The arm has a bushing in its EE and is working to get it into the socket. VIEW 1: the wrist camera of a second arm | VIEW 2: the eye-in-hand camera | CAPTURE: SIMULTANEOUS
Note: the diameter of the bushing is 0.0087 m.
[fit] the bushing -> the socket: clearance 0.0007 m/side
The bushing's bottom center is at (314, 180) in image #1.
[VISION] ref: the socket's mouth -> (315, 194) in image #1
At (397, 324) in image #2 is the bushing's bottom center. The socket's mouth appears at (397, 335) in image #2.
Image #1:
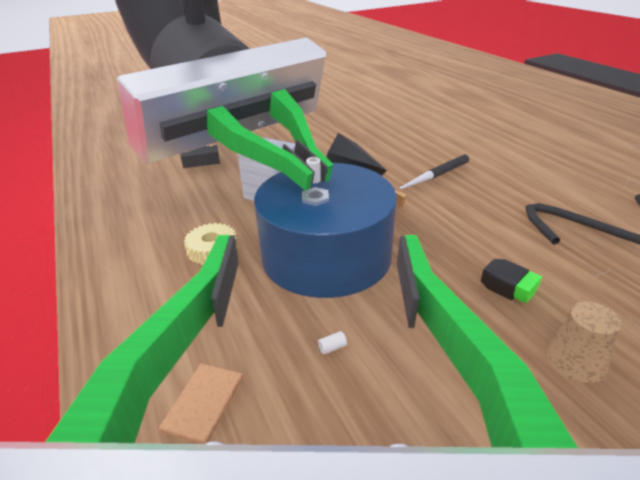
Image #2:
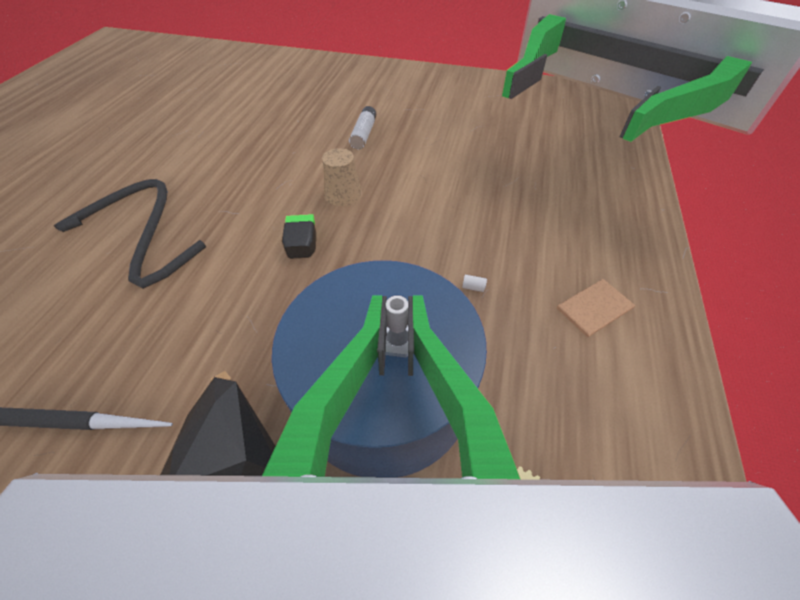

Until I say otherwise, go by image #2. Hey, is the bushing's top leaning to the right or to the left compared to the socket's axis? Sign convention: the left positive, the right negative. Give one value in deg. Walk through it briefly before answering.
Bottom at (397, 324)
10 mm back along its center line: (397, 310)
If it were straight, that would be at (397, 310)
The difference has a component of 0.1 px to the left
At about 2.51 px/mm, that's 0.1 / 2.51 = 0.0 mm
Its top leans asin(0.0 / 10) = 0° that way
Answer: 0

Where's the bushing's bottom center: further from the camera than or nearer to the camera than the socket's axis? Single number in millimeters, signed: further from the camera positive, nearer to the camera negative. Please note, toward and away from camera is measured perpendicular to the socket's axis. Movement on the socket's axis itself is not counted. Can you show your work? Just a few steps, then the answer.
Image #2: bottom at (397, 324), socket at (397, 335)
Image #1: bottom at (314, 180), socket at (315, 194)
Let g be the gap along the axis, d the offset away from image #2's camera, and s the offset to the right in image #2
s ≈ 0.0 mm
In image #2 it looks 4.9 mm out along the axis: 0.53 g + 0.85 d = 4.9
In image #1 it looks 9.4 mm out along the axis: 0.87 g - 0.38 d - 0.32 s = 9.4
Solving: g = 10.5 mm, d = -0.8 mm
Answer: -0.8

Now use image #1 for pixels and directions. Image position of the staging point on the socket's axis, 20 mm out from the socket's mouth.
(314, 167)

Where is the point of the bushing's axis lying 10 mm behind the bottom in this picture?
(313, 165)

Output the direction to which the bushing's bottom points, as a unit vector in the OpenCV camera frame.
[0.03, 0.82, 0.58]

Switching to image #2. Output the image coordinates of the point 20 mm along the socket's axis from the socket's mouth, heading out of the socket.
(397, 309)

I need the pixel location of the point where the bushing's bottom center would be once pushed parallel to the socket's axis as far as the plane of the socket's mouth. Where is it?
(397, 337)

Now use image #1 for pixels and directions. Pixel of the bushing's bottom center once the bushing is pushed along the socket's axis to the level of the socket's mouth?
(314, 194)

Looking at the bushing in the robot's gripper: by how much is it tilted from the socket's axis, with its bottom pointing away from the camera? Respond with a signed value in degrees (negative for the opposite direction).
0
